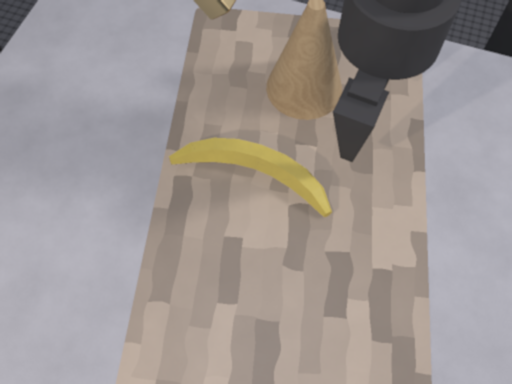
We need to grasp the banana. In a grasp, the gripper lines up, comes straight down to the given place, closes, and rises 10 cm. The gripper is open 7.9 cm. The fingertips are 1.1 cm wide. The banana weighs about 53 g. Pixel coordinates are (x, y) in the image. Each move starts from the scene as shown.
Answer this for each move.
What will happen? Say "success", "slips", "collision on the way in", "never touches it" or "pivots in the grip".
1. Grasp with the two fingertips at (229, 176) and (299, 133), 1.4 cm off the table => slips
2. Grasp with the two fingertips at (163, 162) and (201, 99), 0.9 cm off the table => slips
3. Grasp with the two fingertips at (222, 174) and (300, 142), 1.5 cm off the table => slips
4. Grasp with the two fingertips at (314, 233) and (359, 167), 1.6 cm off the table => never touches it
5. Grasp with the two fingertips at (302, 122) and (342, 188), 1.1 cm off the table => never touches it
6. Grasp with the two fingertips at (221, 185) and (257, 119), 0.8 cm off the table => success
